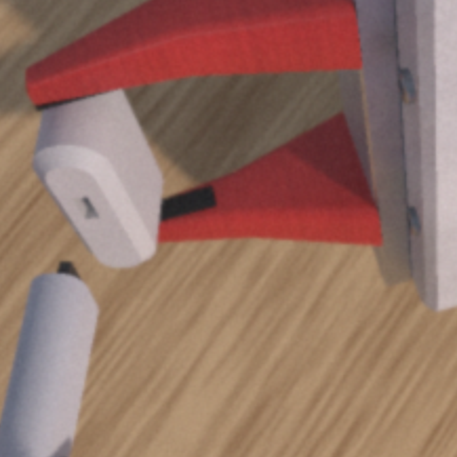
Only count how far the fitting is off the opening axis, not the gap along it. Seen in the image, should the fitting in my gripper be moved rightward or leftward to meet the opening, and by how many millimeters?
Rightward, 0.8 mm
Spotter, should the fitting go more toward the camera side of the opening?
No
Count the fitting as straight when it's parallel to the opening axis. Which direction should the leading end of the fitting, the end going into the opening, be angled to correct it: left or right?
left
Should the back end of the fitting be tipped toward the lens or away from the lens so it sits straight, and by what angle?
Away from the lens, 4°
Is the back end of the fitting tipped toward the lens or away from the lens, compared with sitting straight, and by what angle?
Toward the lens, 4°
